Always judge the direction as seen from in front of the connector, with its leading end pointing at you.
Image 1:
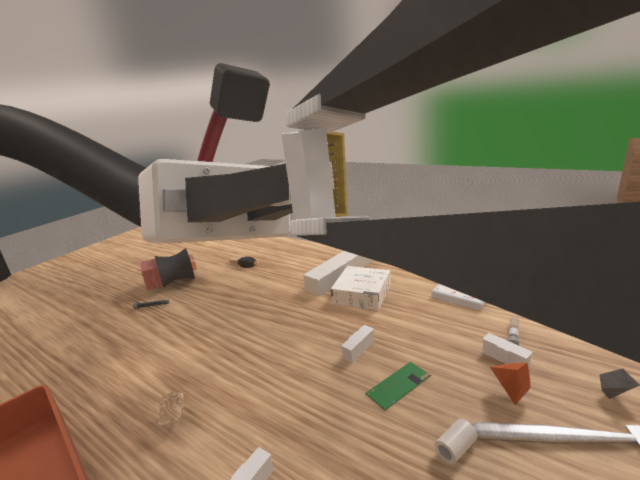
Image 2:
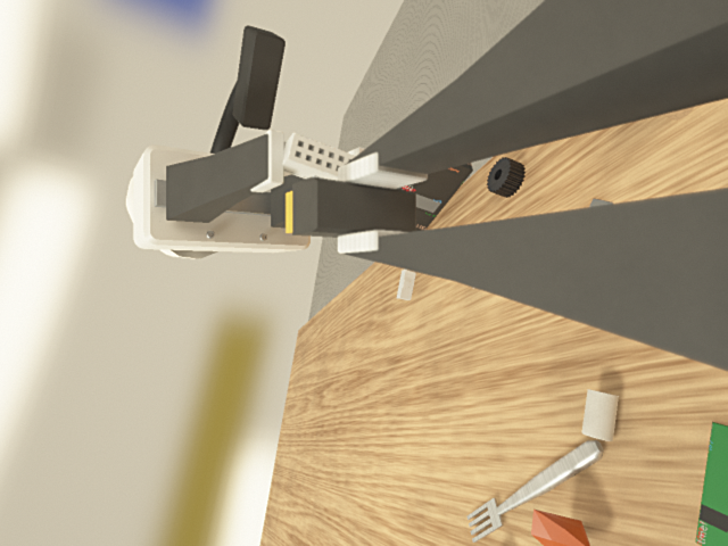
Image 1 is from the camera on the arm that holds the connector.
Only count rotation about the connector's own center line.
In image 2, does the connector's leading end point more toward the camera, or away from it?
toward
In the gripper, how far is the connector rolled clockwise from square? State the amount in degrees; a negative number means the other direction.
13
